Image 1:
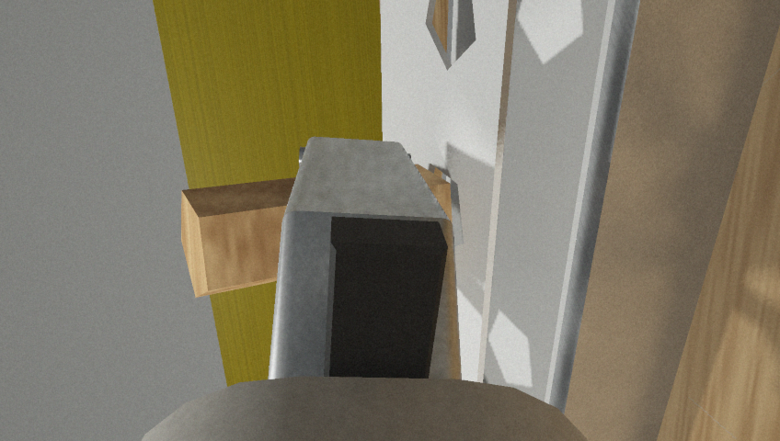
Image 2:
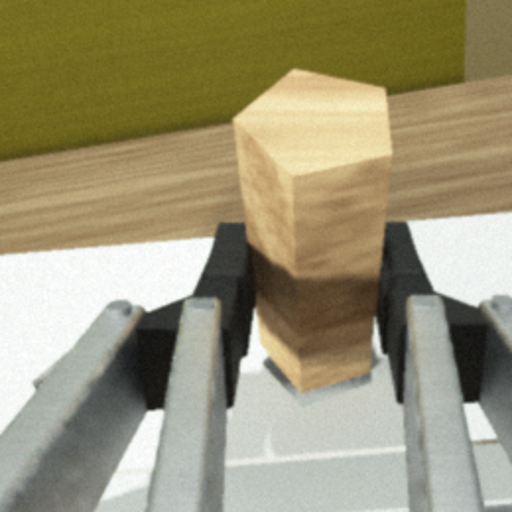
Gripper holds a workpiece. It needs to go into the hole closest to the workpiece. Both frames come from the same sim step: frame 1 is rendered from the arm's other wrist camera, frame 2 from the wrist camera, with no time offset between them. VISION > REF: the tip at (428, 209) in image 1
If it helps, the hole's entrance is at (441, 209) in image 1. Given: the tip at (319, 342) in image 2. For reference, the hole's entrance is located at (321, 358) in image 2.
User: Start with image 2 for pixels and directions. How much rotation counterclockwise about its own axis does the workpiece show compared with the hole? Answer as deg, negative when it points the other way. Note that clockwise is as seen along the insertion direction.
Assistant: 0
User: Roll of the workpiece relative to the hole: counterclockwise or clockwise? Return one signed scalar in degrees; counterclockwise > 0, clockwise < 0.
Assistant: 0
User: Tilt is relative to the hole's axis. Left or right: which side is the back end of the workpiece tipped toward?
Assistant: Right
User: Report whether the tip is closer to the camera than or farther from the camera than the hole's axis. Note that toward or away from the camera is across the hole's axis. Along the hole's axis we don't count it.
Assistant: farther
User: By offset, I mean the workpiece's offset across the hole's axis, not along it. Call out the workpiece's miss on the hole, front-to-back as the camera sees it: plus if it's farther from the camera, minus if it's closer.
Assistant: +2.0 mm
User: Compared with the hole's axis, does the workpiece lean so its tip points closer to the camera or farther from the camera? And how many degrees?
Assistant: farther, 9°
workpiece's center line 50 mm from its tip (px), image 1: (291, 231)
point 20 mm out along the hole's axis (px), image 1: (388, 220)
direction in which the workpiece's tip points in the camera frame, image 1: [0.86, -0.14, 0.49]
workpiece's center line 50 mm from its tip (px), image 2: (319, 220)
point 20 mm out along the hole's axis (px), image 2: (312, 308)
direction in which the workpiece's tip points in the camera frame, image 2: [-0.05, 0.63, 0.78]
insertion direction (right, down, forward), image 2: [0.06, 0.72, 0.69]
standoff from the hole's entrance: 0.41 cm
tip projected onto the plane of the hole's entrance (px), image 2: (321, 352)
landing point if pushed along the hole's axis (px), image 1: (439, 207)
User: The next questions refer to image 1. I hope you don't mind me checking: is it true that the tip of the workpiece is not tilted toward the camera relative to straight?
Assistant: Yes
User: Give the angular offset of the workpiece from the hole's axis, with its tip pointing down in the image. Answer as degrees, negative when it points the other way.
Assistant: 2
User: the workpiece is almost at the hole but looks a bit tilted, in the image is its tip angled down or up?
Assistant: its tip is angled down.
